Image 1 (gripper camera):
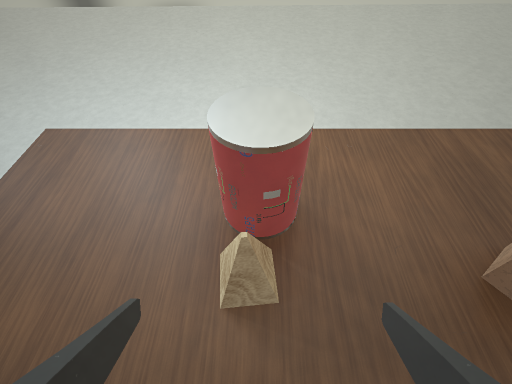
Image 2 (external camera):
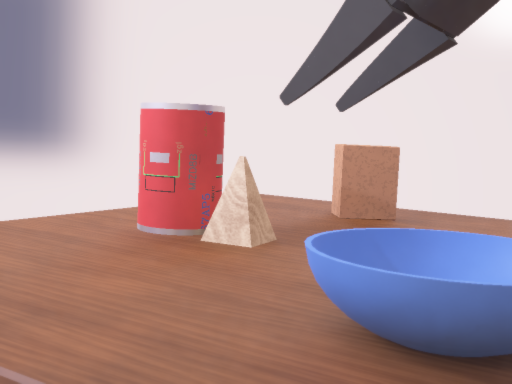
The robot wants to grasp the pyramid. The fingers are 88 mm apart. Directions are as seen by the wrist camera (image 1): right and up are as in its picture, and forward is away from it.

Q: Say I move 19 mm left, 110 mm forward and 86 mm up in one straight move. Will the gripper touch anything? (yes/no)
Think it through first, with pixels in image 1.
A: Path of the gripper's tip: (260, 309) to (234, 137)
Height above the table: 111 mm to 82 mm
After 107 mm, a finger hits the can at (301, 155).
Answer: yes

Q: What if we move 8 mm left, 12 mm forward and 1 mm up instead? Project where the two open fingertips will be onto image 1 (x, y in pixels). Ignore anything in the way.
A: (134, 292) and (347, 295)

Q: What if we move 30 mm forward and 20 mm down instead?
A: (168, 320) and (351, 323)
